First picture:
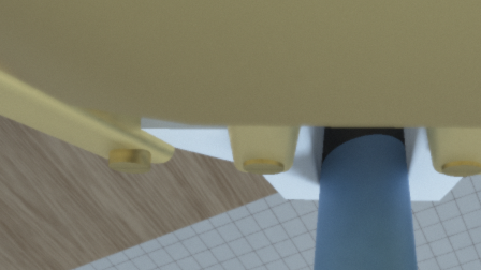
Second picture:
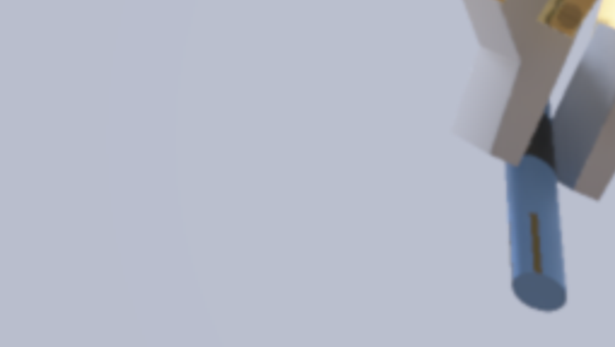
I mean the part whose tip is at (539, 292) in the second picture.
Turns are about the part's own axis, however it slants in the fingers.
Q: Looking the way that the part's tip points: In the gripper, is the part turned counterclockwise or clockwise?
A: counterclockwise

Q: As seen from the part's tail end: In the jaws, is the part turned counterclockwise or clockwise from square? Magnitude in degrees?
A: 24° counterclockwise

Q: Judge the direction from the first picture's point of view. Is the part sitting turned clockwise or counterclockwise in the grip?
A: counterclockwise

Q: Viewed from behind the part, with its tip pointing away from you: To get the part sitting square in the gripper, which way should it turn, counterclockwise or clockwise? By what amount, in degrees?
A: 24° clockwise
